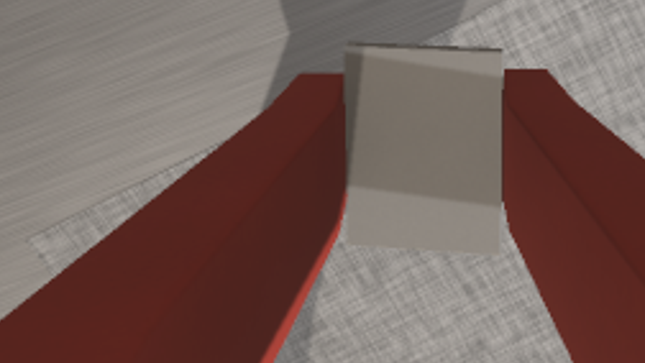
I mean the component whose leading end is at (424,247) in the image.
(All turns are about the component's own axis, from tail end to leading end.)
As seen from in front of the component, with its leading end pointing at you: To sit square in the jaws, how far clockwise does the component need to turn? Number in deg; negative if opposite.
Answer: 10
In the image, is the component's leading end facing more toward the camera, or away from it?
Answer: away
